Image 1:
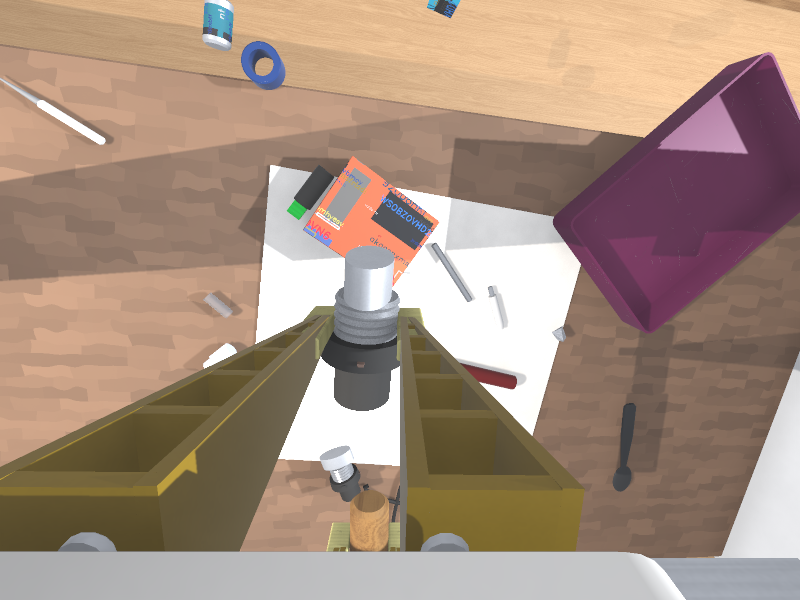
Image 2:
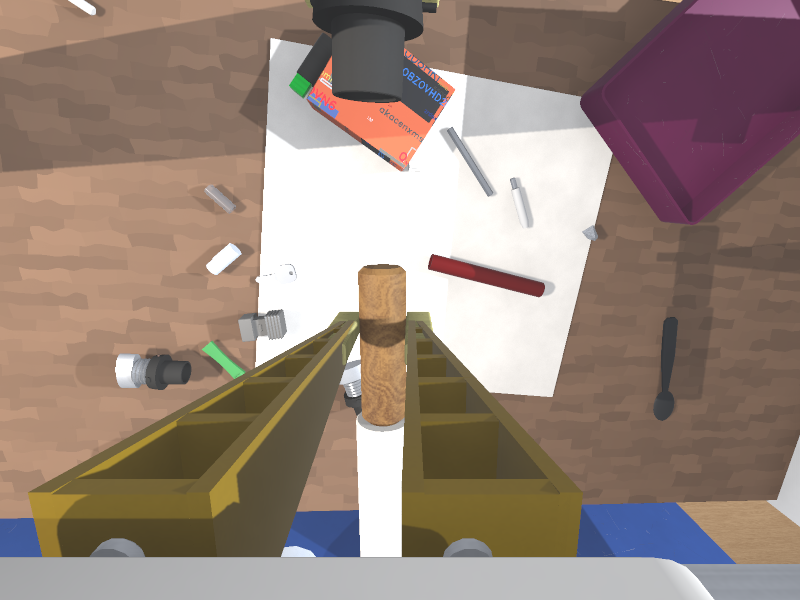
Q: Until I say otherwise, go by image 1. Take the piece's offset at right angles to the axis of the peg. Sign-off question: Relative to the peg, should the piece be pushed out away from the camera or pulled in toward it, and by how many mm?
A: Out away from the camera, 7.4 mm
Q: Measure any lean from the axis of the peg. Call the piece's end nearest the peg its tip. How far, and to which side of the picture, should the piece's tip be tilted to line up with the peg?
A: 3° to the right
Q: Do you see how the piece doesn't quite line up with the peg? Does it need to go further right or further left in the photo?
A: It needs to go further right.
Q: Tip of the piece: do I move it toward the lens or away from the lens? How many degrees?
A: Toward the lens, 7°
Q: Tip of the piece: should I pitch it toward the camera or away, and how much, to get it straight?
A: Toward, 7°
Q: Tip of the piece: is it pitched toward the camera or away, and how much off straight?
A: Away, 7°
